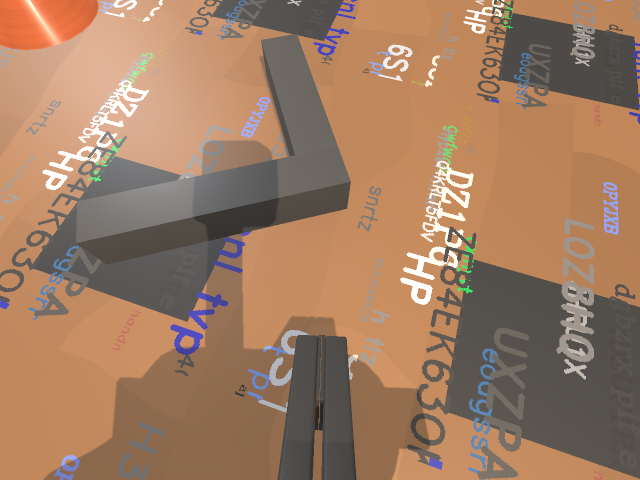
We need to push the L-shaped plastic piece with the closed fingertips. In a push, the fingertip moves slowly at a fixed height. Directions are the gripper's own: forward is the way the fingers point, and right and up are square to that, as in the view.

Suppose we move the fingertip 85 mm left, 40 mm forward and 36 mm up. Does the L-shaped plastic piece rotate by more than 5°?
Yes.
